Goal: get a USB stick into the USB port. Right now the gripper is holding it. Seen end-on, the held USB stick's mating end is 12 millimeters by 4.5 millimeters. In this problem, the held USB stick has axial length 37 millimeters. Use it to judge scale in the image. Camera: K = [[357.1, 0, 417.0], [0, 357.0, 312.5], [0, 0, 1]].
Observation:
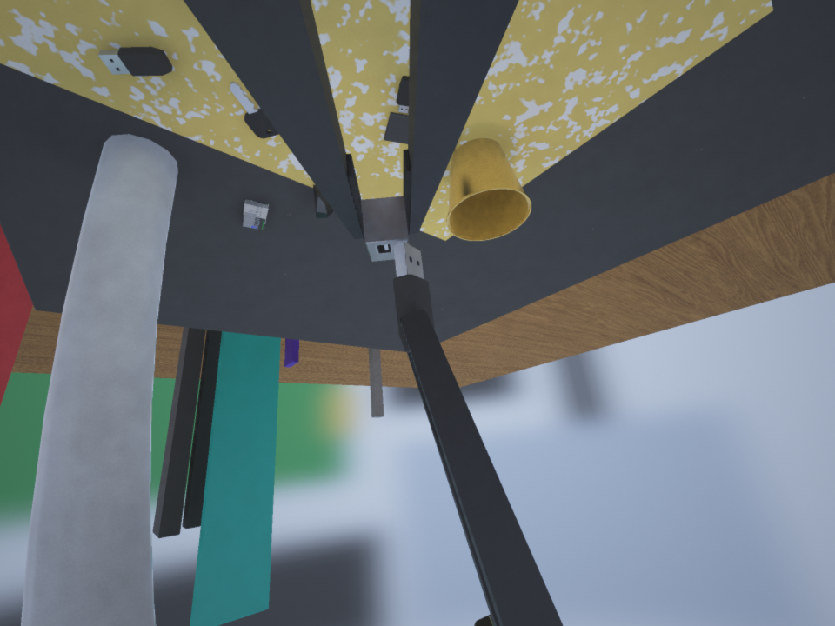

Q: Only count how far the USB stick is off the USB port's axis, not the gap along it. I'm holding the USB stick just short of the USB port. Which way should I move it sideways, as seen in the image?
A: Left.

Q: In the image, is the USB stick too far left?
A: No

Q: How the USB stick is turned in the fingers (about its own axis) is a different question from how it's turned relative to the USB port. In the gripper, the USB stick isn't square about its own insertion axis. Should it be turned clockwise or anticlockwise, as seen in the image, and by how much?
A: clockwise, 31°

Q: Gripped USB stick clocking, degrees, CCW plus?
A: +31°

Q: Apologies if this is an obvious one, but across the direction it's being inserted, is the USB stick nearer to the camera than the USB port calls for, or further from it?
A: nearer

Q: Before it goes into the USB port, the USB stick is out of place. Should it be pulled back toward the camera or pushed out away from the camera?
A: Pushed out

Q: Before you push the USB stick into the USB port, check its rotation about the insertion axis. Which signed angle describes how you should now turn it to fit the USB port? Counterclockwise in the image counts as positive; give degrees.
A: -31°

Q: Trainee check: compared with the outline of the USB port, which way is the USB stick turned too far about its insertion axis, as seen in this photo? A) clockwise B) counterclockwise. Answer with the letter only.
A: B

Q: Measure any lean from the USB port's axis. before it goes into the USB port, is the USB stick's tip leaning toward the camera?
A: no

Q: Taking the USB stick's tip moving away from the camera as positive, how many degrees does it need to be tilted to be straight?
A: -8°

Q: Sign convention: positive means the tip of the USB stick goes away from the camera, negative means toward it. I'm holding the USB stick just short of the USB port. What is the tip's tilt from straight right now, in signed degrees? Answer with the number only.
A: 8
